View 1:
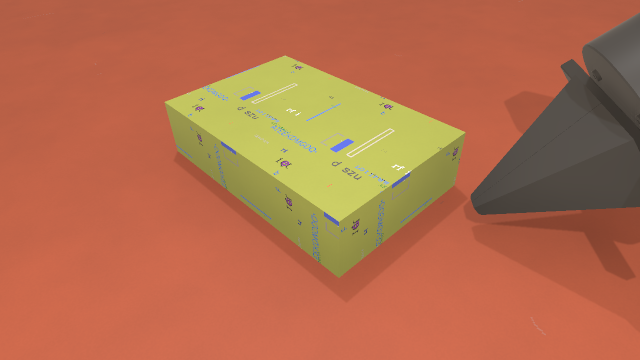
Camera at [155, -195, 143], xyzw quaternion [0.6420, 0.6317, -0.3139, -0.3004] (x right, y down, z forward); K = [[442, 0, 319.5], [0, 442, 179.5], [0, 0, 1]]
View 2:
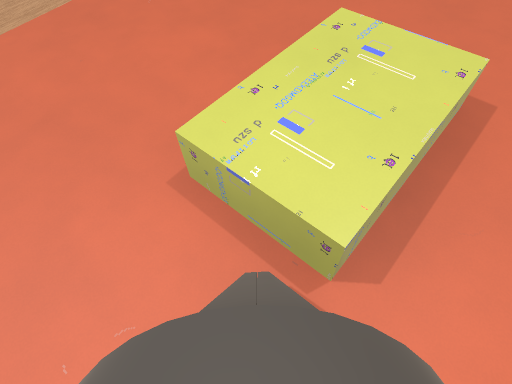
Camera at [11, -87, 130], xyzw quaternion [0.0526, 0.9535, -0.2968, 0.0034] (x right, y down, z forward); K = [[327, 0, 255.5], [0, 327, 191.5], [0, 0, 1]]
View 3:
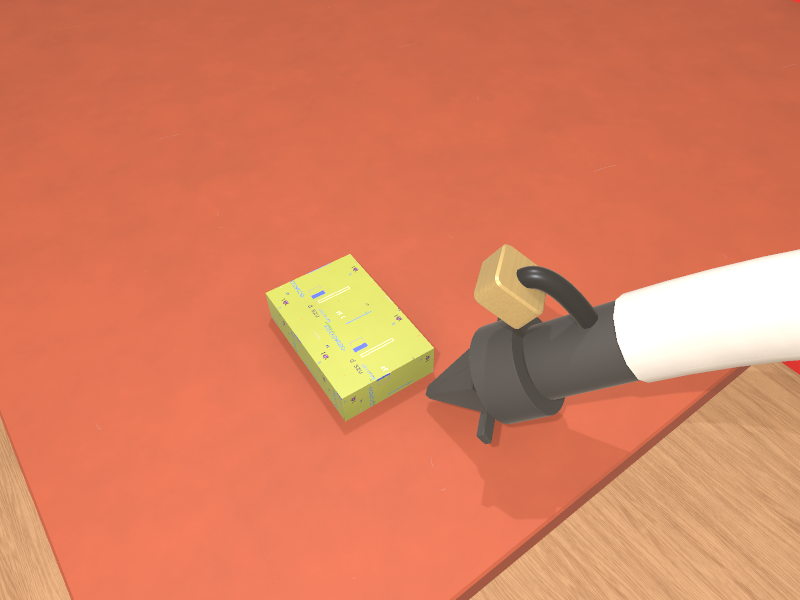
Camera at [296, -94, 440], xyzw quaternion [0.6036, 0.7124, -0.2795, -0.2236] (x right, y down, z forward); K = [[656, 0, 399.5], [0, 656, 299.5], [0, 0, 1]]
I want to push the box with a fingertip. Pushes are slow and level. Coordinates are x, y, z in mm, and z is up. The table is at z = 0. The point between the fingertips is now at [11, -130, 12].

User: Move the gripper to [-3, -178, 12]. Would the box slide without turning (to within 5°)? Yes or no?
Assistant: No

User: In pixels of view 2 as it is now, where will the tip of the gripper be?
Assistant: [276, 172]

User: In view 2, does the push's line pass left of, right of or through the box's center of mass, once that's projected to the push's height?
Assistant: Left of it

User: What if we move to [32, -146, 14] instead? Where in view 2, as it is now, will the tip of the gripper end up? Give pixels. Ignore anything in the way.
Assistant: [200, 241]

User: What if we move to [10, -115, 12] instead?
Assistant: [265, 319]
